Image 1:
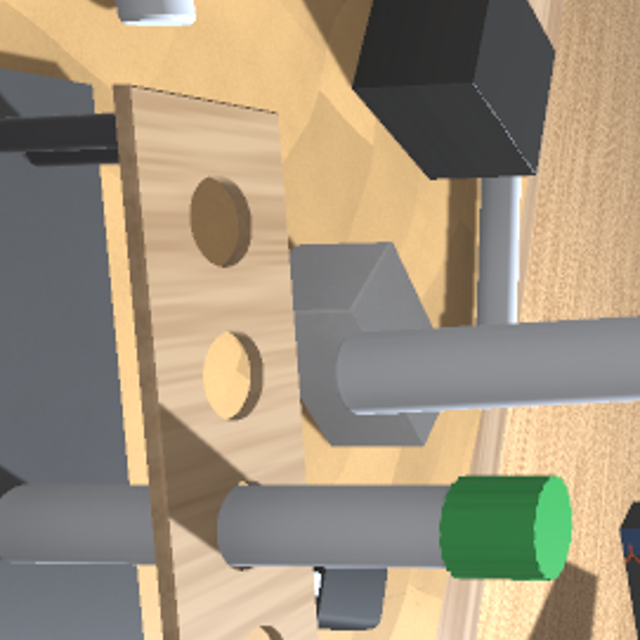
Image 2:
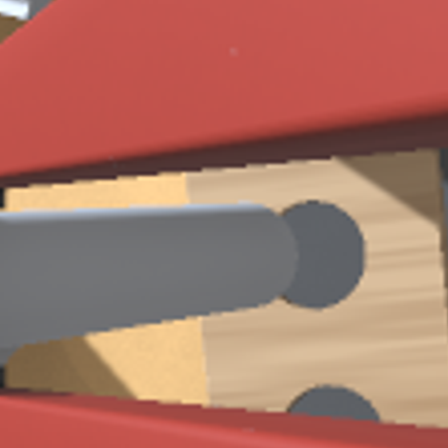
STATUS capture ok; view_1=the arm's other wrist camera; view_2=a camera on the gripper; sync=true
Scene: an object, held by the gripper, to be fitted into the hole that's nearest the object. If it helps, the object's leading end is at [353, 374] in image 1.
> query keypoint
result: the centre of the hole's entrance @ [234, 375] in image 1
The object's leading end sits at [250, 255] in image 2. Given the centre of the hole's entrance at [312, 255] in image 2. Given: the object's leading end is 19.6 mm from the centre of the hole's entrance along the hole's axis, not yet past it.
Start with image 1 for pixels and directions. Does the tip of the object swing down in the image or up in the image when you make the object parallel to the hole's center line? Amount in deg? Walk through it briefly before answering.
Tip at [353, 374]
30 mm back along its center line: [539, 363]
If it were straight, that would be at [538, 371]
The difference has a component of 7.8 px up in the image
At about 6.61 px/mm, that's 7.8 / 6.61 = 1.2 mm
Its back end leans asin(1.2 / 30) = 2° that way, so its tip points down in the image
Answer: up, 2°
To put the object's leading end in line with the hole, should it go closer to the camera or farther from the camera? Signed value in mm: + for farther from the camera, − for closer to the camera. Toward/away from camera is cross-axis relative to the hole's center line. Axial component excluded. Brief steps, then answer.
Image 1: tip at [353, 374], hole at [234, 375]
Image 2: tip at [250, 255], hole at [312, 255]
Let g be the gap along the axis, d the offset away from image 1's camera, and s the offset downward in image 1
s ≈ 0.0 mm
In image 1 it looks 16.2 mm out along the axis: 0.81 g + 0.59 d = 16.2
In image 2 it looks 7.2 mm out along the axis: 0.34 g + 0.94 d - 0.01 s = 7.2
Solving: g = 19.6 mm, d = 0.6 mm
Answer: -0.6
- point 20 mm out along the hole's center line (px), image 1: [353, 373]
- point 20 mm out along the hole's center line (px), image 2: [253, 255]
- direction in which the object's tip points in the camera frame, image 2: [0.55, -0.05, 0.83]
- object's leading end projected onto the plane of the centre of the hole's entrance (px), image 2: [308, 255]
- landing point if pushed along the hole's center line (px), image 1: [237, 375]
